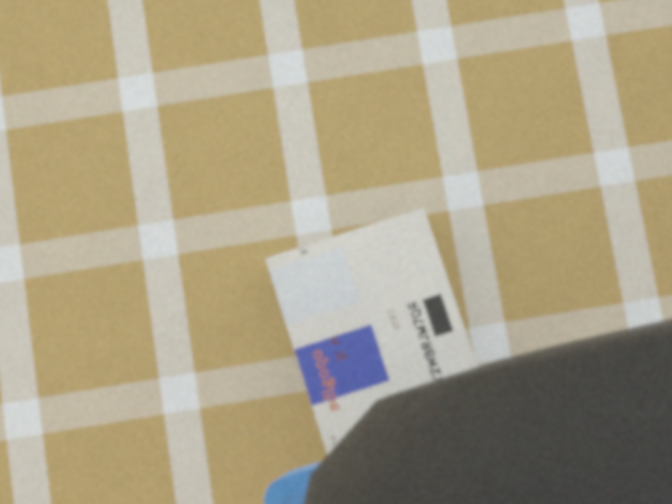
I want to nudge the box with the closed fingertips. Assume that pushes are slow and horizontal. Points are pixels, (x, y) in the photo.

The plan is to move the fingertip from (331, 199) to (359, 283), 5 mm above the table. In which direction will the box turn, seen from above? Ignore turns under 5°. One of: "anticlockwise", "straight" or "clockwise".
straight
